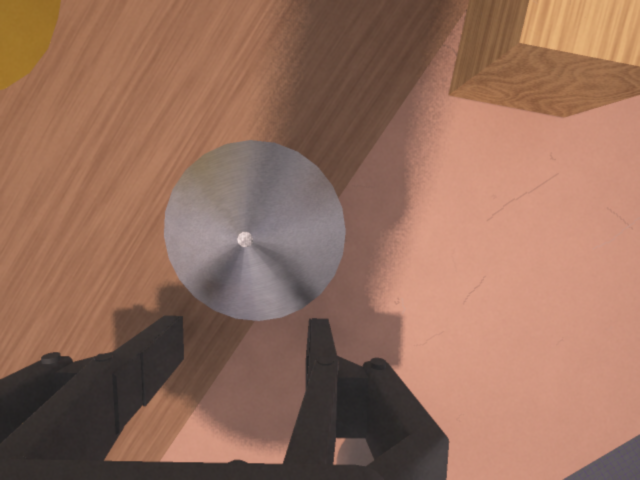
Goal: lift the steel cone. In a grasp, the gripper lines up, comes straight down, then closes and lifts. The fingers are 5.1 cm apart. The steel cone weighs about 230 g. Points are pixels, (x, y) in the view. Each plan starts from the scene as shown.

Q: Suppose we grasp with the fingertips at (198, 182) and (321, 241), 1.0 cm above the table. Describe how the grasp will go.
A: It slips out of the fingers as they lift.

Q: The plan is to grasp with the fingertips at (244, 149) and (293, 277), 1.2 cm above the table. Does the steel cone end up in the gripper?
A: No.

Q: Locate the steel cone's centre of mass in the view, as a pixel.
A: (252, 234)
